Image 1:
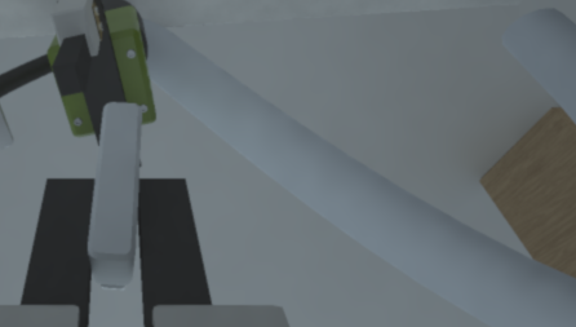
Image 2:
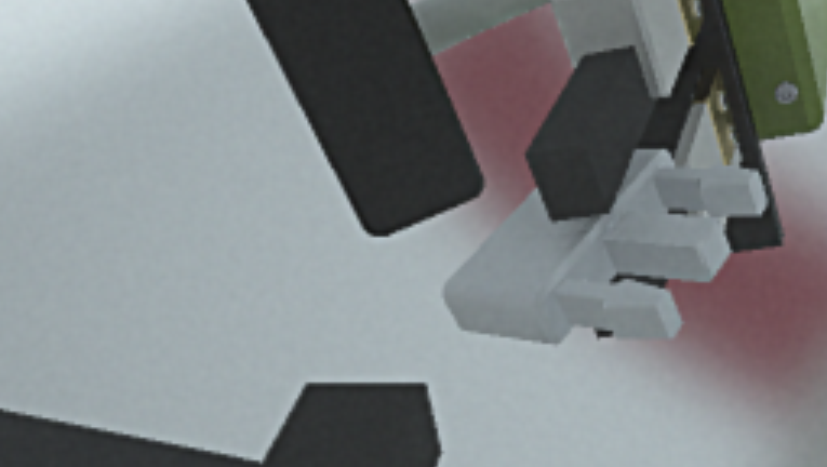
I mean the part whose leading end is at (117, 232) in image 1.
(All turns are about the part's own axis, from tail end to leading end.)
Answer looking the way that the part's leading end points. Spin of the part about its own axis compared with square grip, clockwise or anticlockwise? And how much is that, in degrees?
4° clockwise

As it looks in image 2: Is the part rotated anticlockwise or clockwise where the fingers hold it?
anticlockwise
